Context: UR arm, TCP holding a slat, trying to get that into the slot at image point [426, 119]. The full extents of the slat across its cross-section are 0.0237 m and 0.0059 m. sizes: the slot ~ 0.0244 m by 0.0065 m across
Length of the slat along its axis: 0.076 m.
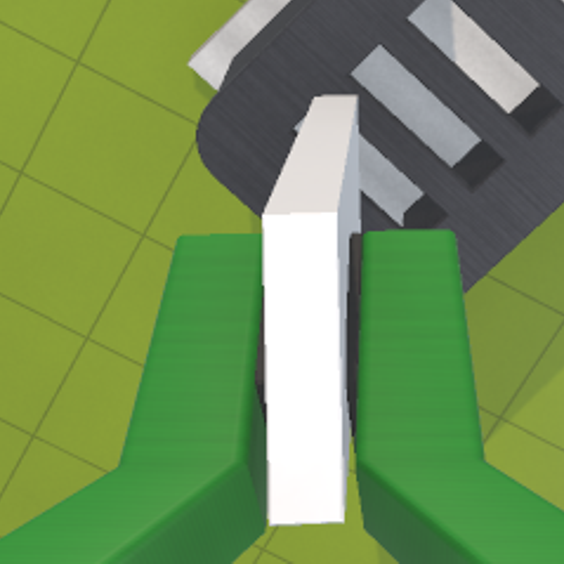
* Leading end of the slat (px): (338, 182)
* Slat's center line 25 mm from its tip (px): (330, 223)
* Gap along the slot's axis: 4.4 mm
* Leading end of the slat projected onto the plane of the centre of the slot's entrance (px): (340, 168)
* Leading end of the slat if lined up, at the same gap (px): (426, 132)
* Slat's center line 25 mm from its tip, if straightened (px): (322, 276)
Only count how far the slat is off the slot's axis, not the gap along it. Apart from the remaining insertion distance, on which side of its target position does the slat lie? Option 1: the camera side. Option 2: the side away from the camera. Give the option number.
2
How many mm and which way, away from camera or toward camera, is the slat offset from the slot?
8.6 mm away from the camera.
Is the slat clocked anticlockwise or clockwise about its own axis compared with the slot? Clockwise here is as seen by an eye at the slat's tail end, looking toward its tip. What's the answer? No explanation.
Clockwise
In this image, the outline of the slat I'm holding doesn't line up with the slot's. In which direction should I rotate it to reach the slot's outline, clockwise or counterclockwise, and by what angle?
Counterclockwise, 44°.
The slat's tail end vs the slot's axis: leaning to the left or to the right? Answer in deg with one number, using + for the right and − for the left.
1
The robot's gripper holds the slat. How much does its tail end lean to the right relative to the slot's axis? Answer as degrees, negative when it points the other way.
1
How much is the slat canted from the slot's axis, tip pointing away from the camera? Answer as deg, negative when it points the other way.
15
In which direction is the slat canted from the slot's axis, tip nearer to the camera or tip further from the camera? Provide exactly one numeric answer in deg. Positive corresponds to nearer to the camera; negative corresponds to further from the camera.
-15
